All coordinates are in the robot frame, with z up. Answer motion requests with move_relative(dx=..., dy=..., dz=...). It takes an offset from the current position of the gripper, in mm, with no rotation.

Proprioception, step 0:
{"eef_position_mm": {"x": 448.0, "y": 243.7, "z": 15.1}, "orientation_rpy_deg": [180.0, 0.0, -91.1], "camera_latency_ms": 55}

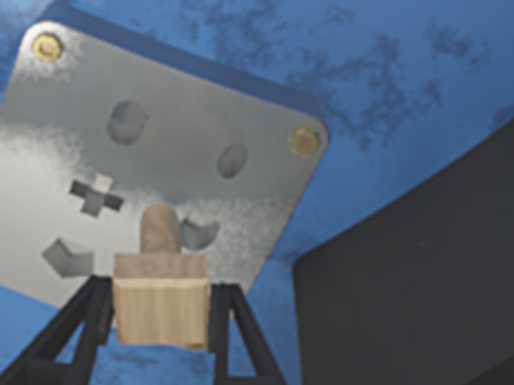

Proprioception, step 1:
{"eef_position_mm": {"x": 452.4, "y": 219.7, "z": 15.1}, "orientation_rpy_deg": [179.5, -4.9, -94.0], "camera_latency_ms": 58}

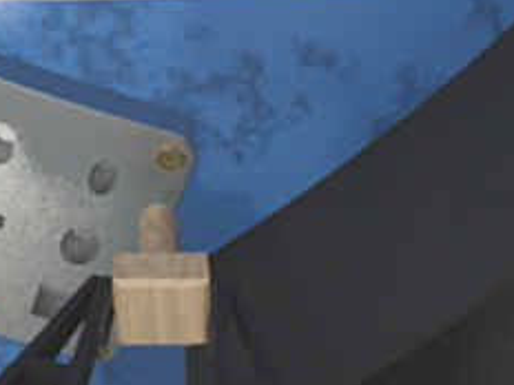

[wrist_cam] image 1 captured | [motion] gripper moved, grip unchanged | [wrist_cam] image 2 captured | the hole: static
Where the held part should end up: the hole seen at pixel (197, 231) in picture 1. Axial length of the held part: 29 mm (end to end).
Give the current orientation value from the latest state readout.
[179.5, -4.9, -94.0]
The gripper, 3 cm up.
move_relative(dx=0.0, dy=0.0, dz=30.0)
